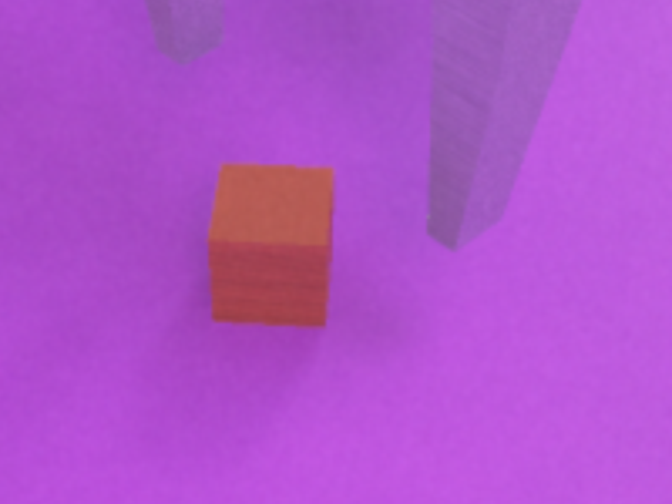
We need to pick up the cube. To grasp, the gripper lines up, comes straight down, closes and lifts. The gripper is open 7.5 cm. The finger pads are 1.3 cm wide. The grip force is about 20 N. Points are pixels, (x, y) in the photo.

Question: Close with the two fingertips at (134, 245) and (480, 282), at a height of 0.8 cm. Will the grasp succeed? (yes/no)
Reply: yes
